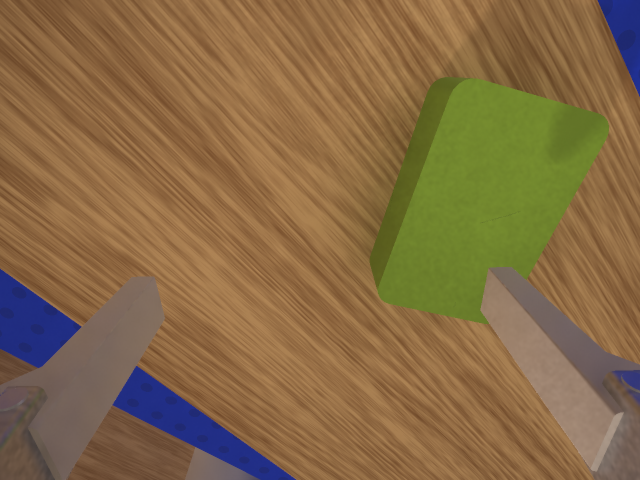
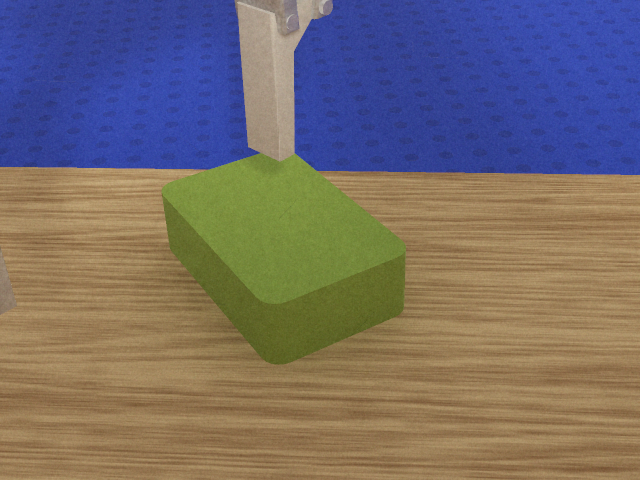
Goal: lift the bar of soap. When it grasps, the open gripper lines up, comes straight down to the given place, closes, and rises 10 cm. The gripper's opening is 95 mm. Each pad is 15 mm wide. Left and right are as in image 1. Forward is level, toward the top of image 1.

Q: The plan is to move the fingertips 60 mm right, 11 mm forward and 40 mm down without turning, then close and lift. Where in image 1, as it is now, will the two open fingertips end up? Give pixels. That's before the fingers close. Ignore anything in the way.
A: (354, 213) and (604, 207)

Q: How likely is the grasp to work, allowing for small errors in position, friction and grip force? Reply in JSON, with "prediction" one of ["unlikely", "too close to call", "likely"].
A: {"prediction": "likely"}

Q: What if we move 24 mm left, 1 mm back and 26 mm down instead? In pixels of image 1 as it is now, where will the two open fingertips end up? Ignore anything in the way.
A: (120, 260) and (385, 253)

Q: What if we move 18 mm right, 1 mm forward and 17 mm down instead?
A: (231, 268) and (516, 261)

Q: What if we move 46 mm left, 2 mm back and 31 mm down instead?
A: (68, 255) and (324, 248)
